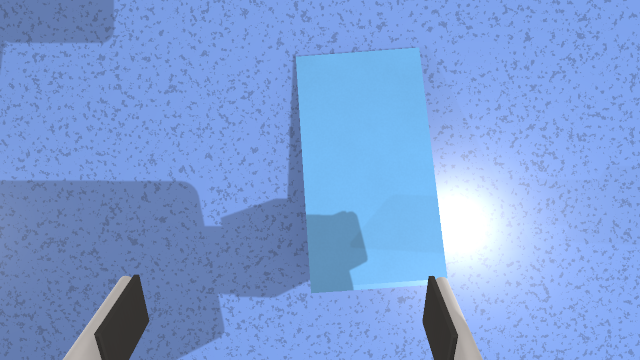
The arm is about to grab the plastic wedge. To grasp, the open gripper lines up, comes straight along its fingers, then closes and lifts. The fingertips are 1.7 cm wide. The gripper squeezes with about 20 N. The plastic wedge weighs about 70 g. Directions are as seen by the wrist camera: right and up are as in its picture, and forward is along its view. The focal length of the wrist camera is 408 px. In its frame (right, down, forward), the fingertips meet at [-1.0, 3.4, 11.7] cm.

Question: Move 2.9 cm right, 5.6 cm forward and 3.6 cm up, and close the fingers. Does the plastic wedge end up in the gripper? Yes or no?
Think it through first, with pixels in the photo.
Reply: Open fingertips: [271, 175] and [460, 175]
Their height above the table: 0.8 cm
Way in: clear.
The fingers overlap it by 1.6 cm from their tips.
Width at the pads: 5.4 cm
Once gripped, the pads press on it about 5° from head-on.
Weight: about 70 g
Center of mass: [368, 193]
The pads can hold that.
Answer: Yes

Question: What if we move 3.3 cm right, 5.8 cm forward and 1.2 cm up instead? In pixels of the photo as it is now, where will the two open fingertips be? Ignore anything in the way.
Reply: [279, 230] and [466, 231]

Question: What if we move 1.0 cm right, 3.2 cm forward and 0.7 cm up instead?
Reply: [211, 254] and [430, 255]

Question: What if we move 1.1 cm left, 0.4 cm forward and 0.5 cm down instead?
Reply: [114, 312] and [385, 313]
